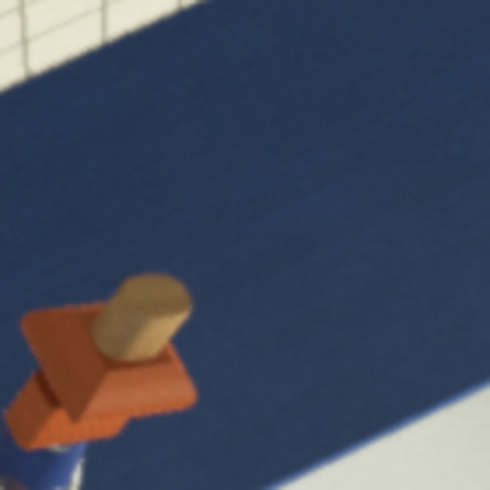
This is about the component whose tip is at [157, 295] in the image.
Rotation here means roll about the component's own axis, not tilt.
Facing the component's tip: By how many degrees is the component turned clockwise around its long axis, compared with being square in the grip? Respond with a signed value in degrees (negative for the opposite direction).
30
